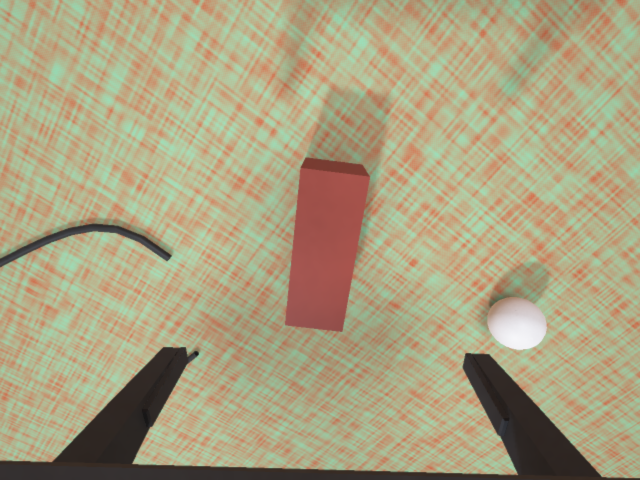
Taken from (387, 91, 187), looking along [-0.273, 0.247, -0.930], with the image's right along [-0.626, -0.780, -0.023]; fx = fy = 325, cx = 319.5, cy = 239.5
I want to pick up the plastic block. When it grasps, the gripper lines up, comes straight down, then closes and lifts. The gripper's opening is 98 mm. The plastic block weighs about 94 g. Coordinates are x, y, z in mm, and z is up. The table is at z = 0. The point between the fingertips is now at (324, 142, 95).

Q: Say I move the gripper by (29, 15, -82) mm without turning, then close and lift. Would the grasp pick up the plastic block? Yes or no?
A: Yes

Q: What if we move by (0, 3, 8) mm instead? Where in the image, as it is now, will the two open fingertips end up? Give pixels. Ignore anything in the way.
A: (169, 375) and (463, 382)

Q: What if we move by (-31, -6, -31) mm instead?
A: (271, 343) and (482, 348)

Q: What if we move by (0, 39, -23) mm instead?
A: (149, 361) and (365, 365)

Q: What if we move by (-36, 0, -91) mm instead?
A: (285, 291) and (436, 294)

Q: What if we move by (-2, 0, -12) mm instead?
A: (204, 335) and (453, 340)

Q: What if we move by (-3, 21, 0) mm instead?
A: (156, 385) and (417, 391)
